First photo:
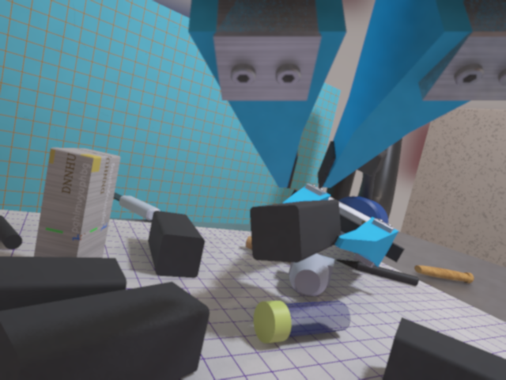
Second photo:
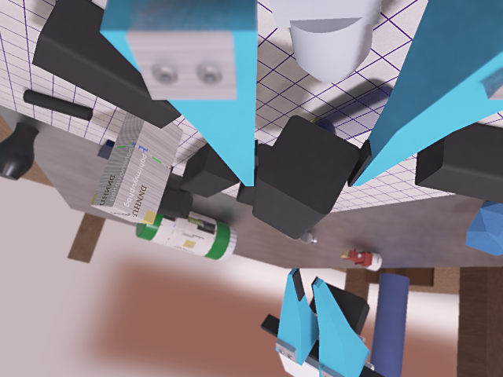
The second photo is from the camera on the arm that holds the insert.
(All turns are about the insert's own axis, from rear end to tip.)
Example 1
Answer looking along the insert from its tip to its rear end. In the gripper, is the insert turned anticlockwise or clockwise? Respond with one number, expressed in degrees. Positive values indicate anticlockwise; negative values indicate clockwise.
30.2

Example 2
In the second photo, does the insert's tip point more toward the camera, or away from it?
Away
